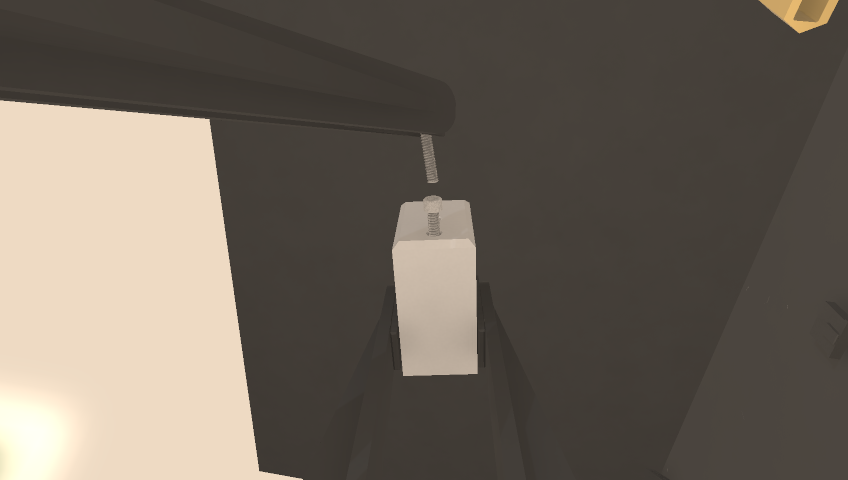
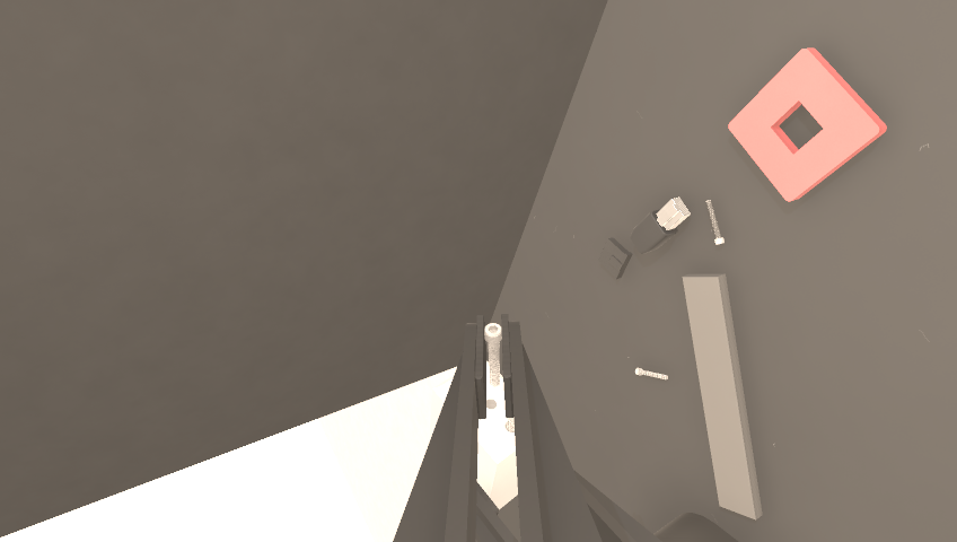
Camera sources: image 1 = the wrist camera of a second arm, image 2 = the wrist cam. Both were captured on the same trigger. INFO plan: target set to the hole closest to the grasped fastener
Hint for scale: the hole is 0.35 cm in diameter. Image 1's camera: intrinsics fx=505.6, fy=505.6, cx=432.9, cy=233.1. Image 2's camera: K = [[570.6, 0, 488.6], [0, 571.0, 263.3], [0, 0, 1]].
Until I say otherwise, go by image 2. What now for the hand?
Tilt the grasped fastener's rear end 7 degrees right, pivoting on its tip. Then push it straight in.
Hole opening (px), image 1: (434, 218)
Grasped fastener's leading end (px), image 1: (433, 181)
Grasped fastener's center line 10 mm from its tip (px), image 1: (427, 143)
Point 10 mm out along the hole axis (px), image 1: (432, 183)
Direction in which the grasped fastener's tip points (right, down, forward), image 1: [0.15, 0.93, 0.33]
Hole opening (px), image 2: (491, 403)
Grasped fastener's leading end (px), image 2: (495, 383)
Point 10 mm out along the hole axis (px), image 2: (494, 383)
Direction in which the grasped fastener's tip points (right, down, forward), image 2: [0.03, 0.72, 0.69]
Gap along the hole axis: 10.4 mm
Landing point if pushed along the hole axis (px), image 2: (491, 403)
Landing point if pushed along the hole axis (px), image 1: (434, 218)
